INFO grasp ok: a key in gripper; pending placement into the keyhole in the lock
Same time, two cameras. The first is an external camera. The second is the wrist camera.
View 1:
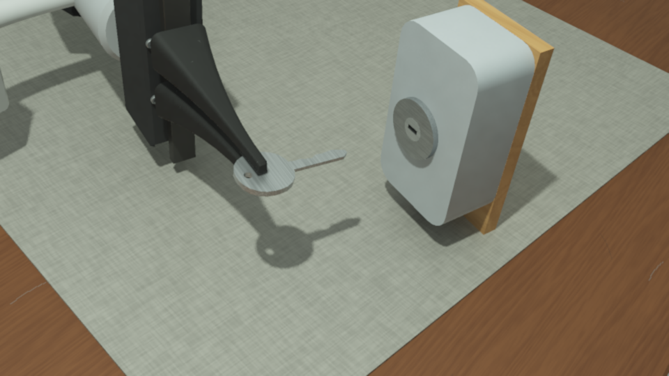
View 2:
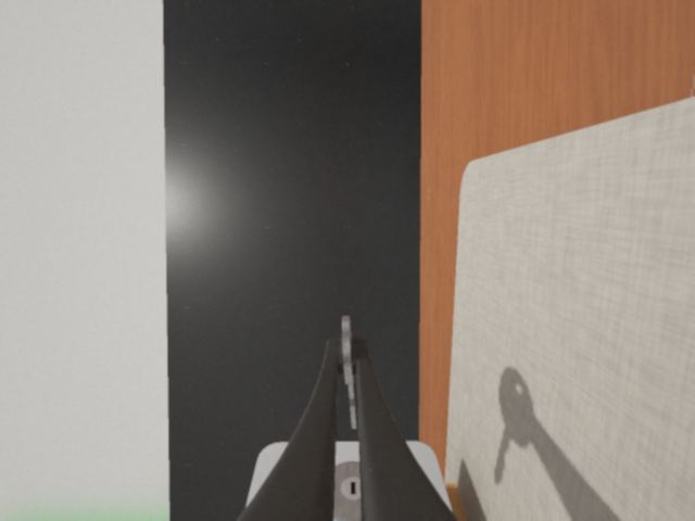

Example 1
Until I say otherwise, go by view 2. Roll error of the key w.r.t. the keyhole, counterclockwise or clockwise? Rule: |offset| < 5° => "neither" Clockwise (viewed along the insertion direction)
neither
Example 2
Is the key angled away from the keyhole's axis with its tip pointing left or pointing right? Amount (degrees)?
Right, 4°
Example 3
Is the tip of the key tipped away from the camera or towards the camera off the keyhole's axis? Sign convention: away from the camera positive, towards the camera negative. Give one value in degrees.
3
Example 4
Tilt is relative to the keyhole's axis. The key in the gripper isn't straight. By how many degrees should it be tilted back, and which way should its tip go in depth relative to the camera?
3°, tip toward the camera
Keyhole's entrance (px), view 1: (412, 129)
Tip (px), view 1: (345, 152)
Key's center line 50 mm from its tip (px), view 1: (249, 177)
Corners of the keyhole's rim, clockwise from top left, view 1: (408, 123), (417, 131), (416, 135), (407, 127)
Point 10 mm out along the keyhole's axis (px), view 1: (396, 135)
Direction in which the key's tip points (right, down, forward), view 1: [0.85, -0.24, 0.47]
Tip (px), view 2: (354, 427)
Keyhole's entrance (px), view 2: (353, 488)
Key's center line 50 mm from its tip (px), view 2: (346, 334)
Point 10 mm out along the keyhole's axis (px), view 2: (353, 473)
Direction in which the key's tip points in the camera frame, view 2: [0.07, 0.92, 0.38]
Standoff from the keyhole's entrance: 39.2 mm
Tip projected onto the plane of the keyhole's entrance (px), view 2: (353, 489)
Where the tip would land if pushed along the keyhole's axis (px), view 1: (411, 128)
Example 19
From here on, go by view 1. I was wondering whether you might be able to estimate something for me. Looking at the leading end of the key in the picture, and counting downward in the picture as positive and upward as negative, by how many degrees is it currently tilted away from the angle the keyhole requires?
+5°
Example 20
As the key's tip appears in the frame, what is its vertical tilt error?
Tip tilted down
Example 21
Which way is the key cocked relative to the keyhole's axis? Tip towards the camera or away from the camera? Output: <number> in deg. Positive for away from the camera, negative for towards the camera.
2
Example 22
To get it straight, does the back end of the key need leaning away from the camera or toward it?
Away from the camera
